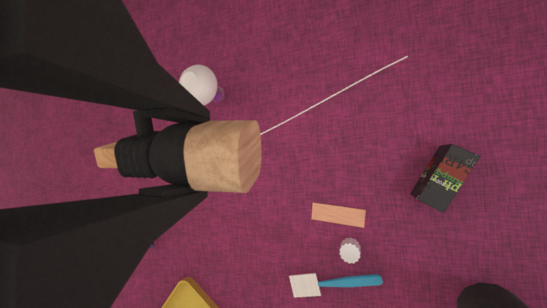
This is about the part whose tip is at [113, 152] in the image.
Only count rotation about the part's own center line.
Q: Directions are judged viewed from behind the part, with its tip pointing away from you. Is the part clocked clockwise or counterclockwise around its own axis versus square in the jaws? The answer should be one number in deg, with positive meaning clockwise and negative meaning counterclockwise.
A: -17
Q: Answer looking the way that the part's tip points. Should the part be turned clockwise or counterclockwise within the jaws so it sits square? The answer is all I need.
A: clockwise
